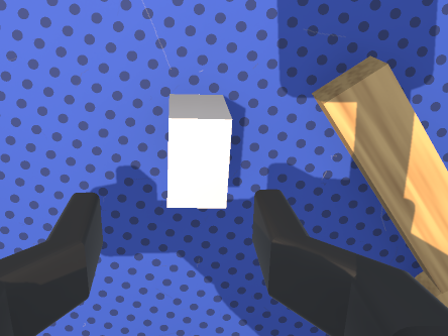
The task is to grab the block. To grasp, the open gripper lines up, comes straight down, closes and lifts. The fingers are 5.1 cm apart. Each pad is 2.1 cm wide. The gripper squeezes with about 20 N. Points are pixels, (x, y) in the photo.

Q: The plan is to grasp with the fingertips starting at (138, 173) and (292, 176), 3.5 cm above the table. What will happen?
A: The fingers miss it, and close on air.
